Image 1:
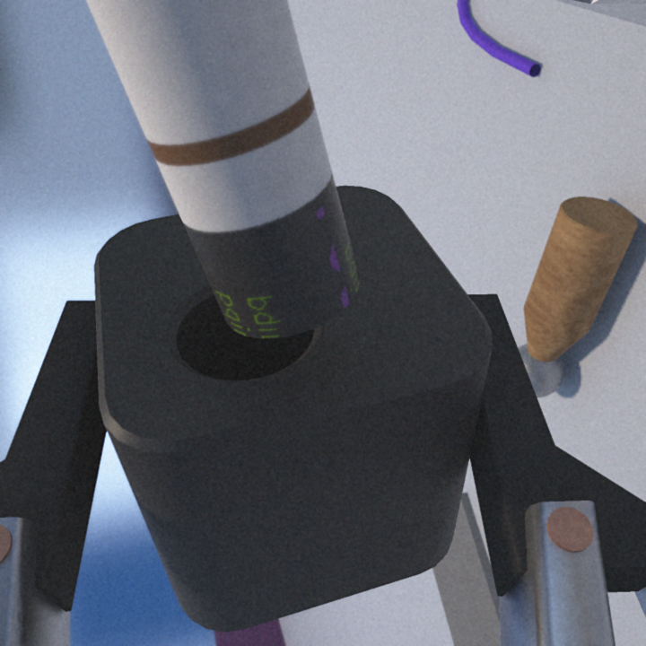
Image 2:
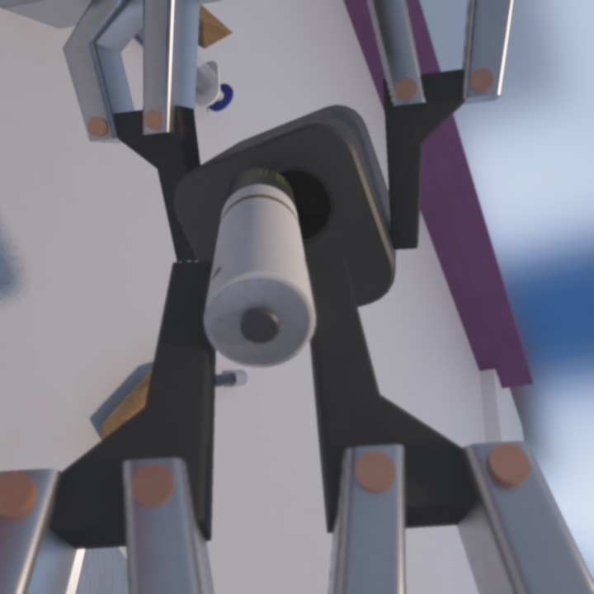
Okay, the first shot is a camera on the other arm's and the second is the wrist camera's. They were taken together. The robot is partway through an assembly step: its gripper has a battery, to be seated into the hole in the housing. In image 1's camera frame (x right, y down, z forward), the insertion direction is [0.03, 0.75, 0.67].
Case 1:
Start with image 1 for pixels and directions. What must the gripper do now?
Swing the battery's back end 12° right and 7° to the near side, pivoting on its leading end. Move the battery 5.4 mm left and 3.9 mm to the far side. Then guide it straight in.
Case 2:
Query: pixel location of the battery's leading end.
[292, 296]
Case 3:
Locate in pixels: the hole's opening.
[244, 323]
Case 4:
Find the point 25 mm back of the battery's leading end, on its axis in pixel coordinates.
[204, 41]
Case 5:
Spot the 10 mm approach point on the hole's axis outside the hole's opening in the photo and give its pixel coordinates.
[233, 250]
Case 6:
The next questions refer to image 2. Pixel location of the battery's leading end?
[259, 201]
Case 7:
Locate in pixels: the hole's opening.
[294, 207]
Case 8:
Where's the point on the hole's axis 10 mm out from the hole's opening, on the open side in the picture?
[285, 220]
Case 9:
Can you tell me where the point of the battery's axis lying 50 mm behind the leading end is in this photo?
[260, 323]
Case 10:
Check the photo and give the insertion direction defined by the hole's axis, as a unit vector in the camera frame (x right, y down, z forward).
[0.16, -0.40, 0.90]
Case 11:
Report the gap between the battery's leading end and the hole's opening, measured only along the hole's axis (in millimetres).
6.4 mm
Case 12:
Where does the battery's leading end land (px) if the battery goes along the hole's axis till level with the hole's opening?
[265, 194]
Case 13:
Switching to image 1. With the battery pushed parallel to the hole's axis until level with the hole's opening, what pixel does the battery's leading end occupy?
[295, 341]
